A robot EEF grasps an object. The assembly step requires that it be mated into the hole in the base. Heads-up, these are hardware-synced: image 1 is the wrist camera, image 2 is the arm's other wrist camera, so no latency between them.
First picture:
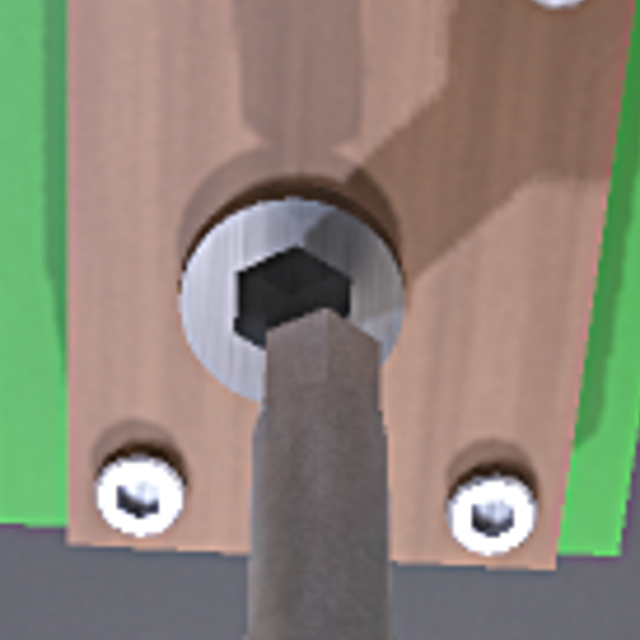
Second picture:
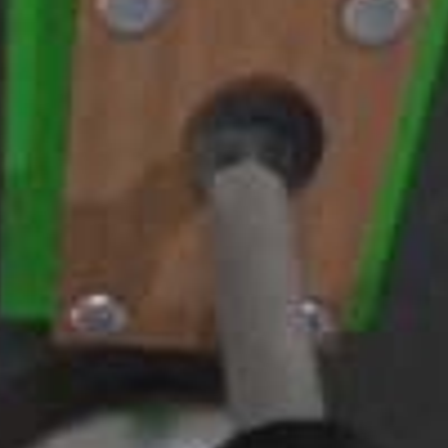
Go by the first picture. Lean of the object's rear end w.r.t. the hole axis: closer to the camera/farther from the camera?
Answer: Farther

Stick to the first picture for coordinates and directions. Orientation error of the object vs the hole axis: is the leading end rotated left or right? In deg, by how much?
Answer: 0°

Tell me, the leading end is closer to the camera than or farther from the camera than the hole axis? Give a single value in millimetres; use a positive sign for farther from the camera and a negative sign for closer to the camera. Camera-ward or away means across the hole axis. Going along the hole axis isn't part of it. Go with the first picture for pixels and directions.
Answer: 0.0

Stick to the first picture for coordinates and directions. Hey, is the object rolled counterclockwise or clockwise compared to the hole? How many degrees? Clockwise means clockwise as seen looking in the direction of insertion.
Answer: 2° clockwise
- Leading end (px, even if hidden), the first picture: [319, 361]
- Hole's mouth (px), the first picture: [292, 306]
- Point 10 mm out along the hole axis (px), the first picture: [291, 376]
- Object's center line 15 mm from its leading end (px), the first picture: [319, 484]
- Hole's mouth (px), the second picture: [254, 150]
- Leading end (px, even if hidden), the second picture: [243, 191]
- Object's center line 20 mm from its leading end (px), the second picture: [259, 299]
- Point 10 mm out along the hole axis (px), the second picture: [262, 202]
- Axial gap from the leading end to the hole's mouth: 7.9 mm
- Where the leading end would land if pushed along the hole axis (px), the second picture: [238, 150]
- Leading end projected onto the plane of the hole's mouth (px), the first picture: [319, 306]

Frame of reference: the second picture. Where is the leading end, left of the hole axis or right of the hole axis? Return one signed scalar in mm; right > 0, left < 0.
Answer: -1.9
